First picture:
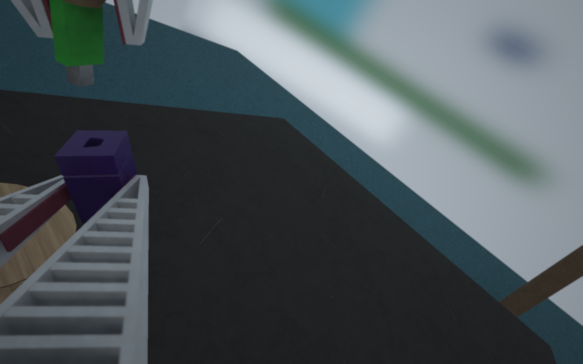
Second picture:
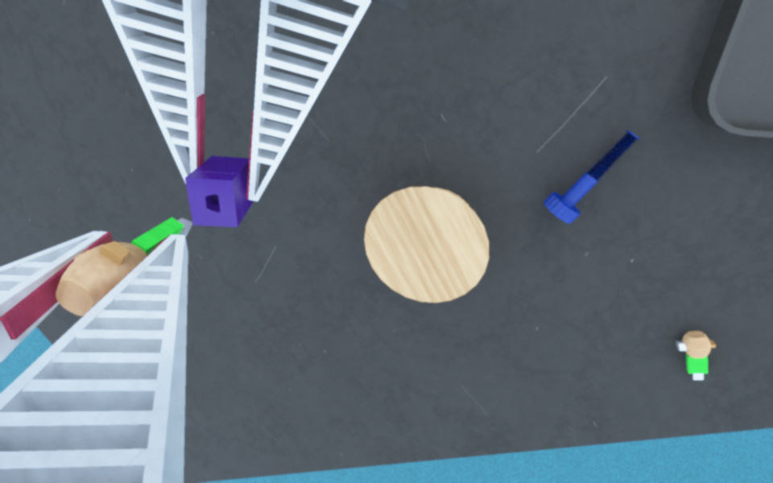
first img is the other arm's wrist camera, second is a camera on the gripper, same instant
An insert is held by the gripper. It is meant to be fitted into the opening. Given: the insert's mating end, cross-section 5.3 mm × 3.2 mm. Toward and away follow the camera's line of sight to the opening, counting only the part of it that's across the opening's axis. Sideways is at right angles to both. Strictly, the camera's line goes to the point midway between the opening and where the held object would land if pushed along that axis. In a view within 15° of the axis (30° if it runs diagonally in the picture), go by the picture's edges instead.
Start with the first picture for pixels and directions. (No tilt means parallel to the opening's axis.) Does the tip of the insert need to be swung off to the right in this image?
Yes.
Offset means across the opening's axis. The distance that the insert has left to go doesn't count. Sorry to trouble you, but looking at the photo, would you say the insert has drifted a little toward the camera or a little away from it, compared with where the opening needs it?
toward
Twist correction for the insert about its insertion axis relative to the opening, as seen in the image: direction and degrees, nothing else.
counterclockwise 31°
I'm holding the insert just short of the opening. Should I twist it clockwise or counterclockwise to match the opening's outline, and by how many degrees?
Counterclockwise, 31 degrees.
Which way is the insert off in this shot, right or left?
It's off to the right.
